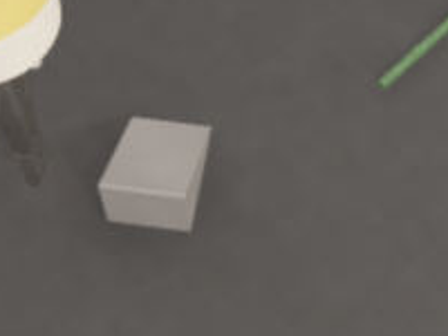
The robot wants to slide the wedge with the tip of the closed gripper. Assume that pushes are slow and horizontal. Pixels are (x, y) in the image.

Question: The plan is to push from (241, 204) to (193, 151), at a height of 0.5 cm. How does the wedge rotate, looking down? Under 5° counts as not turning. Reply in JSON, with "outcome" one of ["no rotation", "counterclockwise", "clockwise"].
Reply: {"outcome": "counterclockwise"}
